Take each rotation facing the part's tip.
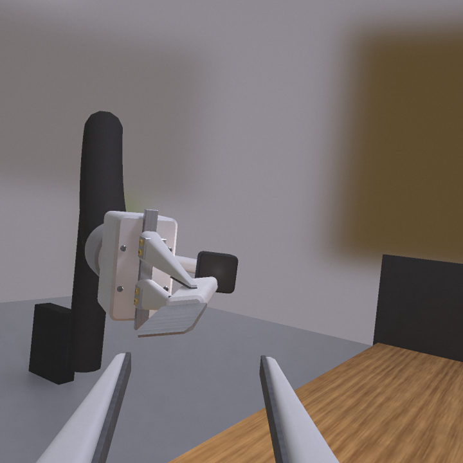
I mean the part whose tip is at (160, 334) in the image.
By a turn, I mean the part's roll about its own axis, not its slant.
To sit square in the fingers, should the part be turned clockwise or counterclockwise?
Clockwise
